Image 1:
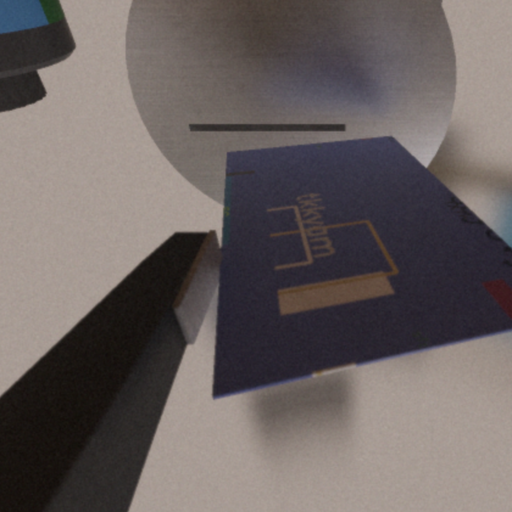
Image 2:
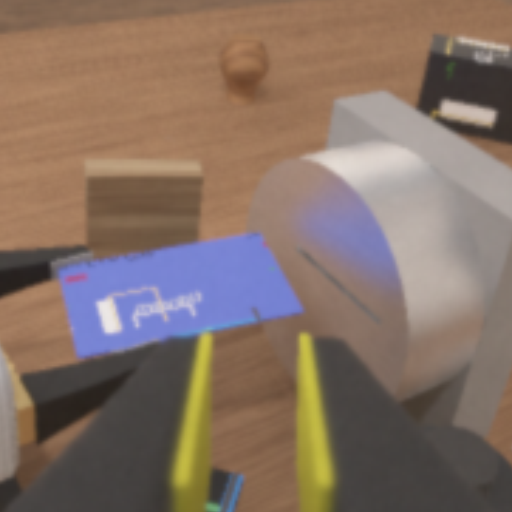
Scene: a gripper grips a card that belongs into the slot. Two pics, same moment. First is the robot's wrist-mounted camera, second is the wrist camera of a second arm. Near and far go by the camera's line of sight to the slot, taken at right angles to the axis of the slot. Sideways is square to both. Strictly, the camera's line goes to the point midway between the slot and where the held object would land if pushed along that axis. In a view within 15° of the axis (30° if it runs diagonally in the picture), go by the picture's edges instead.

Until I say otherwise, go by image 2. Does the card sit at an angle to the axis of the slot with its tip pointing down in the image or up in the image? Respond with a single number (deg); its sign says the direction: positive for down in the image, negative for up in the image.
+6
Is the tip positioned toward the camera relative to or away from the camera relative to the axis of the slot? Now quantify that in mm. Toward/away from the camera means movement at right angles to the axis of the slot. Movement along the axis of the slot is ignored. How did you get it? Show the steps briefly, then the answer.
Image 2: tip at (280, 270), slot at (336, 283)
Image 1: tip at (313, 144), slot at (267, 127)
Let g be the gap along the axis, d the offset away from image 2's camera, and s the offset downward in image 2
s ≈ -11.7 mm
In image 2 it looks 20.0 mm out along the axis: 0.82 g + 0.57 d + 0.01 s = 20.0
In image 1 it looks -1.4 mm out along the axis: 0.44 g - 0.86 d - 0.28 s = -1.4
Solving: g = 15.3 mm, d = 13.3 mm
Final answer: away, 13.3 mm
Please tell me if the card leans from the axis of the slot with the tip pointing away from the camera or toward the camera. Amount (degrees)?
toward, 14 degrees
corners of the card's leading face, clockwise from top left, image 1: (231, 151), (387, 135), (387, 138), (231, 154)
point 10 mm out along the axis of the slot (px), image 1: (262, 139)
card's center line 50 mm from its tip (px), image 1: (351, 221)
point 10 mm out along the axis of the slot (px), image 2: (316, 289)
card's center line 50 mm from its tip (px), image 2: (160, 292)
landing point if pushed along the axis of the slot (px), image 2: (310, 260)
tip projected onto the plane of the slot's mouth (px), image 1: (316, 125)
